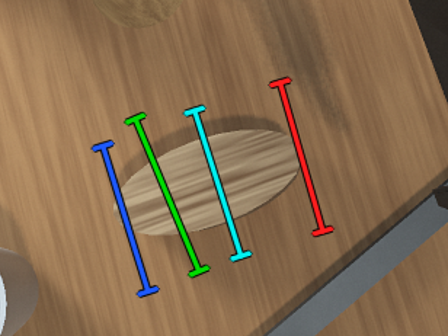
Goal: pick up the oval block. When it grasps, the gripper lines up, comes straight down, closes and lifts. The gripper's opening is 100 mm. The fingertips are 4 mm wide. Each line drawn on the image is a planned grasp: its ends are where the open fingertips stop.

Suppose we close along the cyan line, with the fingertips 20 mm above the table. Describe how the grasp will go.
It's held firmly, and lifts cleanly.
